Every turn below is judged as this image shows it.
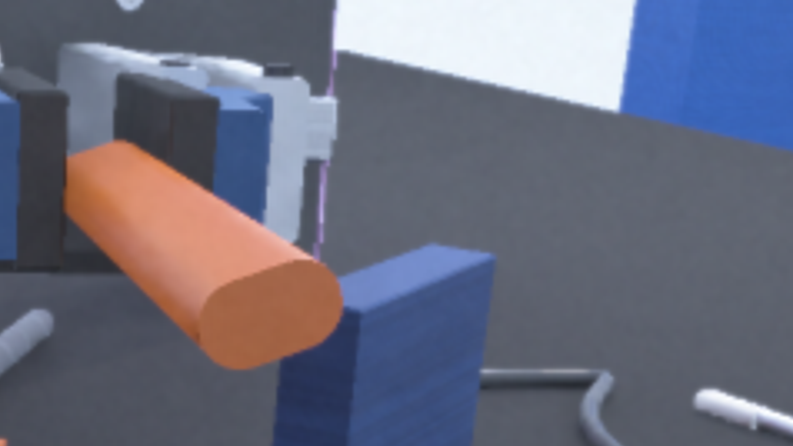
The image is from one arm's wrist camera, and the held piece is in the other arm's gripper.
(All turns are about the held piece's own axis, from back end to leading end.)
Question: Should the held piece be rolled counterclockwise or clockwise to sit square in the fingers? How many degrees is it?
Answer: clockwise, 20.2°
